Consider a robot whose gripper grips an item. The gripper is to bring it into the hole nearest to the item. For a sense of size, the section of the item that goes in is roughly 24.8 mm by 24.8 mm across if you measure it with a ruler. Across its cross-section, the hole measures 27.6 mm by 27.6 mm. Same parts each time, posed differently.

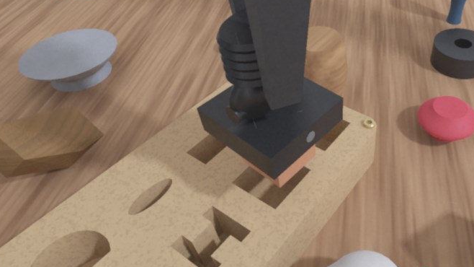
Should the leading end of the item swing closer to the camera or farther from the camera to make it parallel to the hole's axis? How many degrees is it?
Closer, 1.1 degrees
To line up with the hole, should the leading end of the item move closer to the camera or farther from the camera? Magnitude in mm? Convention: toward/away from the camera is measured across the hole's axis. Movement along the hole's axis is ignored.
Closer, 2.7 mm
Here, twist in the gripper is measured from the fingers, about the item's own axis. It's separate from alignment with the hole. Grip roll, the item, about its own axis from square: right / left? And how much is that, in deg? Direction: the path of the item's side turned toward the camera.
Right, 27.3 degrees
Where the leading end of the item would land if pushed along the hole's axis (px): (281, 169)
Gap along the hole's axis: 8.0 mm

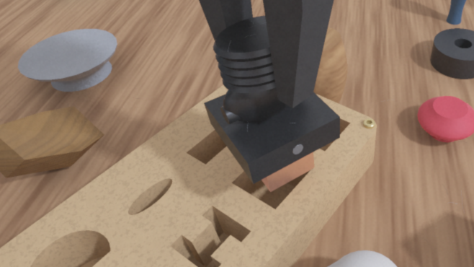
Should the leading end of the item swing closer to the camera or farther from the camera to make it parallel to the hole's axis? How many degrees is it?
0.0 degrees
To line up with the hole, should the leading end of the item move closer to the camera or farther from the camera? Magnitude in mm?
Closer, 4.4 mm
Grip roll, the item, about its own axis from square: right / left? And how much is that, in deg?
Left, 14.2 degrees
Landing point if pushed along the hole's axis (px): (280, 167)
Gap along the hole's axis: 2.2 mm
